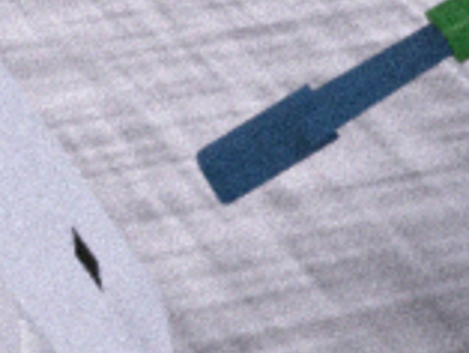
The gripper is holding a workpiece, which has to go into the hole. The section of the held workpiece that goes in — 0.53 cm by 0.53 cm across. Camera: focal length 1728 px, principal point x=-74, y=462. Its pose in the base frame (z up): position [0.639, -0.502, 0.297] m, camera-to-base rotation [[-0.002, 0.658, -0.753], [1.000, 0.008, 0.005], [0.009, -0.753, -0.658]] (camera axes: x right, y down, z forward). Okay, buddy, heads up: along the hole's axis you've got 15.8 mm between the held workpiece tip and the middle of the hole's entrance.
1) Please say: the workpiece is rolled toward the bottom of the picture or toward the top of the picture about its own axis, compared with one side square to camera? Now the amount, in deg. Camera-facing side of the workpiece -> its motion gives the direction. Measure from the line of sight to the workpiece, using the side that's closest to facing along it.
Can't tell exactly from this view: probably between 4 deg up and 24 deg down. A closer look or another angle would help.
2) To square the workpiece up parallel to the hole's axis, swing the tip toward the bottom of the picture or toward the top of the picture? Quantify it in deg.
up, 3 deg
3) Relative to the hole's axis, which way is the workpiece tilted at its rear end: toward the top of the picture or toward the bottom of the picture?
up
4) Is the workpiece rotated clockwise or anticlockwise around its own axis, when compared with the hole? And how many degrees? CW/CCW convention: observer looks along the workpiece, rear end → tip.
Unclear from this view: somewhere between 31 deg clockwise and 2 deg clockwise. I'd look again from closer, or from another side.
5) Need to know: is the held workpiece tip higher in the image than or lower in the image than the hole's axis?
higher
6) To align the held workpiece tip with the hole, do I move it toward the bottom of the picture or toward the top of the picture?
down
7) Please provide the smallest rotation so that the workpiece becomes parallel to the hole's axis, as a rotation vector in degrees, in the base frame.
[0, 3, -5]
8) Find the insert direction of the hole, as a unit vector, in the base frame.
[0.01, -0.83, -0.56]
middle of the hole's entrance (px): x=87, y=258
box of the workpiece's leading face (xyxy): [195, 157, 221, 204]
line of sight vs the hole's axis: 77 deg
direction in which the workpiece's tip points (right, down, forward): [-0.83, 0.49, 0.28]
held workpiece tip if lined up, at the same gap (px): x=214, y=191
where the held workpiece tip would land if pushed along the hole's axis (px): x=80, y=248
